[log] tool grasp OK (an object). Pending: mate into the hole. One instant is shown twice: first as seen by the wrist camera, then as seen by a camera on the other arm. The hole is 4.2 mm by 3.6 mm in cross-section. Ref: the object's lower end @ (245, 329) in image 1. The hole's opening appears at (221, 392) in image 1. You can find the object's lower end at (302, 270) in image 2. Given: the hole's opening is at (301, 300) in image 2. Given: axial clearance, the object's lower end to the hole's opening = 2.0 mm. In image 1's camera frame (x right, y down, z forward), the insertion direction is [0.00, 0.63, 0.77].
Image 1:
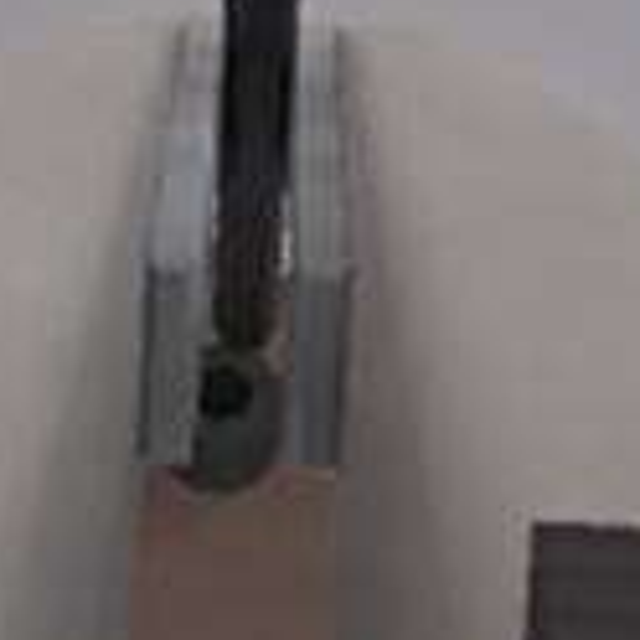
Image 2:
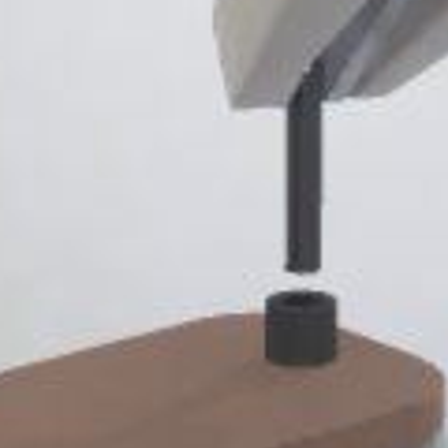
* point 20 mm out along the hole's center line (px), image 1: (228, 197)
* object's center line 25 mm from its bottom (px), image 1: (258, 72)
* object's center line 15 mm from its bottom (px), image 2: (304, 120)
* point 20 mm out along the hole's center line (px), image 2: (303, 99)
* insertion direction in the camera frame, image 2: [0.02, 0.91, 0.42]
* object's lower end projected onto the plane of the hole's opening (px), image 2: (302, 289)
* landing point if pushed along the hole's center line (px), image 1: (244, 347)
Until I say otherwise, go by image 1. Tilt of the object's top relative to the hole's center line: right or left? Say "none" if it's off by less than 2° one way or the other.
none
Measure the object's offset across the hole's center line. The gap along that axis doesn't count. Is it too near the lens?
No
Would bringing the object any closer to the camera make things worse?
No
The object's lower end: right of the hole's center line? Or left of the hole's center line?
right
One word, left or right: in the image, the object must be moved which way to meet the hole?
left
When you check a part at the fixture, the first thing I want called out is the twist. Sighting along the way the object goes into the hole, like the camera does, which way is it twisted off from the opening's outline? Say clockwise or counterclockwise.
clockwise
